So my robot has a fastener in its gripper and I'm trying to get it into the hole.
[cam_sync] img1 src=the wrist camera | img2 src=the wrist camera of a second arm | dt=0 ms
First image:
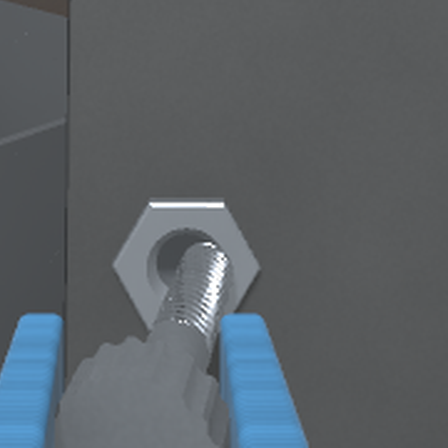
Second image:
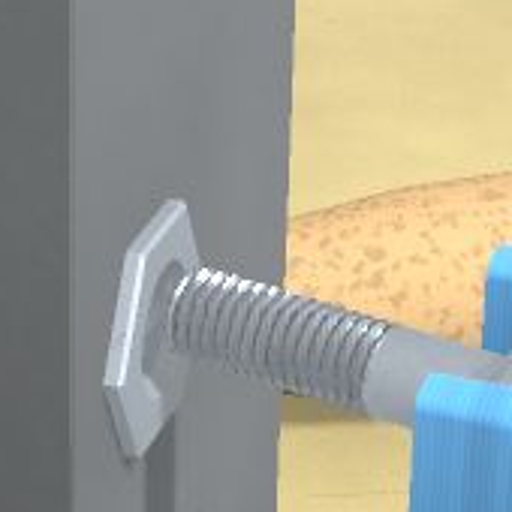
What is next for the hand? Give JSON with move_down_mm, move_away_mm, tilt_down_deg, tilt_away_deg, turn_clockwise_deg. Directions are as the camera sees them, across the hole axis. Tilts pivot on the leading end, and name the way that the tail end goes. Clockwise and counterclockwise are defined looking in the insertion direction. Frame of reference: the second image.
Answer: {"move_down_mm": 1.9, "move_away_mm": -2.3, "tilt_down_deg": -7, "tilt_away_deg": 14, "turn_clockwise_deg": 0}

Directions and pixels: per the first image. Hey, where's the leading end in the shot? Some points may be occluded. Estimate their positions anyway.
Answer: (207, 268)

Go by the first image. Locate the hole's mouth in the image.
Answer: (186, 268)

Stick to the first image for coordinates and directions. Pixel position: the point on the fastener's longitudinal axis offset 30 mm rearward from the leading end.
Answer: (155, 413)

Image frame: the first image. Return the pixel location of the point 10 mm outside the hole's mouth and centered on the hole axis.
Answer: (190, 309)

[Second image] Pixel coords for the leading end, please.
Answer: (189, 310)

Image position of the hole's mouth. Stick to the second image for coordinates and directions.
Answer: (165, 329)

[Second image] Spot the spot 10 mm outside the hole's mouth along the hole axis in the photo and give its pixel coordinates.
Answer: (280, 349)

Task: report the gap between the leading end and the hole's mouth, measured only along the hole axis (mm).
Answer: 1 mm

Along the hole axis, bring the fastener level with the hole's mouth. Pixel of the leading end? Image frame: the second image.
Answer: (176, 308)

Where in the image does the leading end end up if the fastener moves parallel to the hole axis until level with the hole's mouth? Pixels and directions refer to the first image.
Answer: (206, 264)

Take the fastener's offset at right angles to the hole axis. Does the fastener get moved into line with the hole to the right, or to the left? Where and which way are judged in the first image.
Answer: left

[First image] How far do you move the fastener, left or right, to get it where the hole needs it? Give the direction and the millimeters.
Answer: 3 mm left
